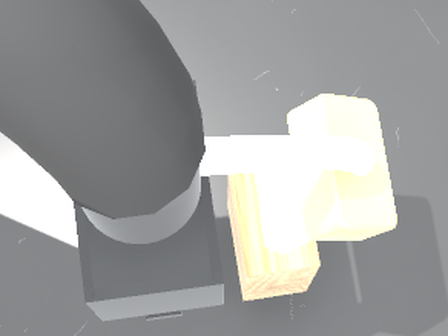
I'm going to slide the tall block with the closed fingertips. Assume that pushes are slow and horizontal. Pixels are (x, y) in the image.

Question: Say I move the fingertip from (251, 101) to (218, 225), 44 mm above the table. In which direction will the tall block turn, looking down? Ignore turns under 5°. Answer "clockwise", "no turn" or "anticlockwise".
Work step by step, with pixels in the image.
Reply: In the image, it goes mostly down.
The center of mass is at (269, 232). Projected to the push's height, it's at (270, 228).
The push's line passes left of the center of mass.
Pushing down, left of the center of mass, turns it counterclockwise.
Answer: anticlockwise
